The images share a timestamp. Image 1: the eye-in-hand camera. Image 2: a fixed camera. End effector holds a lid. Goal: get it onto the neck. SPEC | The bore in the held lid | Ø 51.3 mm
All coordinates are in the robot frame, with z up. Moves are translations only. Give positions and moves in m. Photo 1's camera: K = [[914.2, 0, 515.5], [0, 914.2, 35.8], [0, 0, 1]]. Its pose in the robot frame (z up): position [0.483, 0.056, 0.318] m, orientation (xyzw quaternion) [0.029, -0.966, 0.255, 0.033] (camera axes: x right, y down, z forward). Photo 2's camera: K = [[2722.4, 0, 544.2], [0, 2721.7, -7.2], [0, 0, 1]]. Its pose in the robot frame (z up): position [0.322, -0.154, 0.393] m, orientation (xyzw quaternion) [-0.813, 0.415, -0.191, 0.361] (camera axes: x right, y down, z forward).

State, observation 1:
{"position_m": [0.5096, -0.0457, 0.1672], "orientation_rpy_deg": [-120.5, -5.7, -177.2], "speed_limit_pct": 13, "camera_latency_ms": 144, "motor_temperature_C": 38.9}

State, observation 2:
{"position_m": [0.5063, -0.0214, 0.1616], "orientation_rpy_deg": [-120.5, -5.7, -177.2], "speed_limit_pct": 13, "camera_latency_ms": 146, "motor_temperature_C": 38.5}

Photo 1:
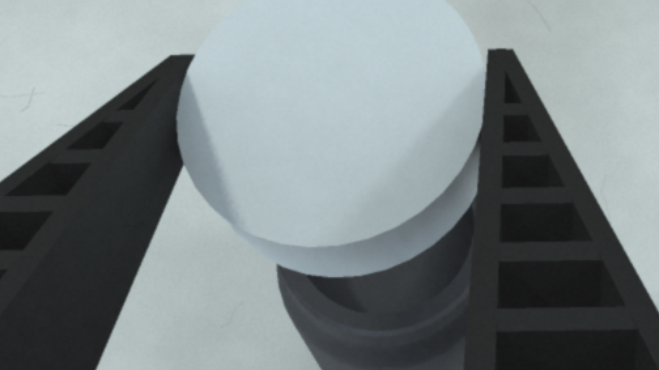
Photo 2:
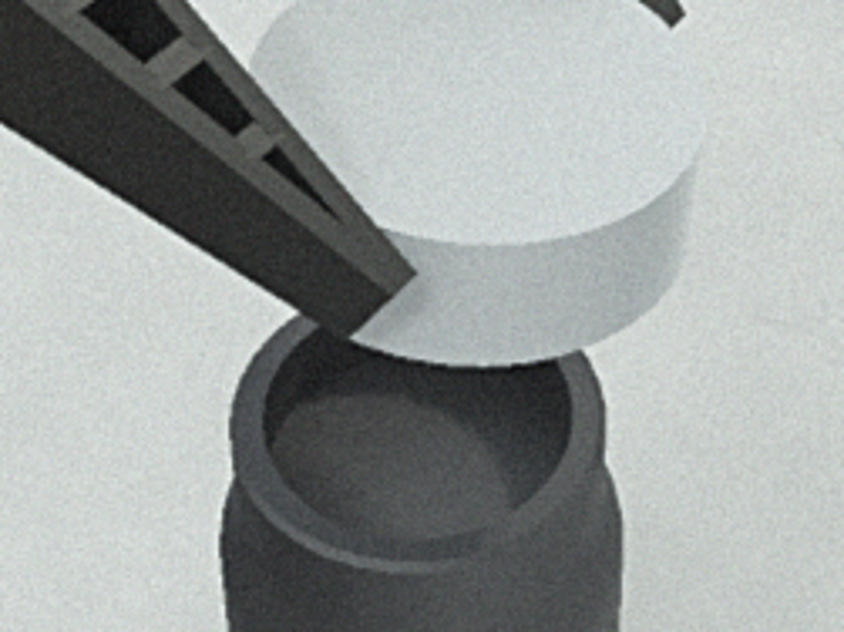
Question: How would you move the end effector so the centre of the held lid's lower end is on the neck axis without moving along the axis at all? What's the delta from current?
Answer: [-0.0051, 0.0048, 0.0000]

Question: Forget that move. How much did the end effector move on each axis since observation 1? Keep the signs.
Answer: [-0.0033, 0.0243, -0.0056]

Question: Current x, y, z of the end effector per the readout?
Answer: [0.5063, -0.0214, 0.1616]

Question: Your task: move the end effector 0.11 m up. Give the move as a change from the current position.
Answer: [0.0000, 0.0000, 0.1100]
